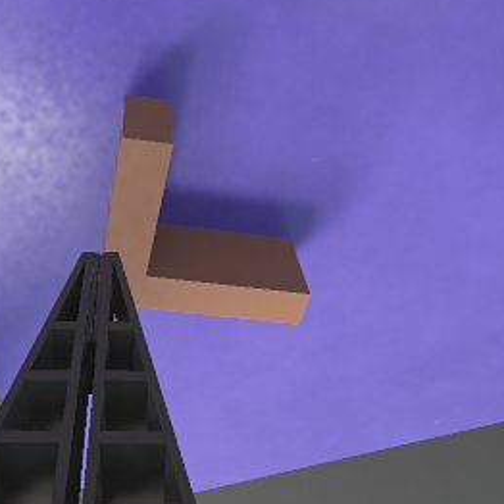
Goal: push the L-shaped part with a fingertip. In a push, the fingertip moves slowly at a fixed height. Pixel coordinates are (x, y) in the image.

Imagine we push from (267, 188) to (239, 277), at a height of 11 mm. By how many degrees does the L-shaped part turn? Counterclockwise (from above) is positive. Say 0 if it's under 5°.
-25
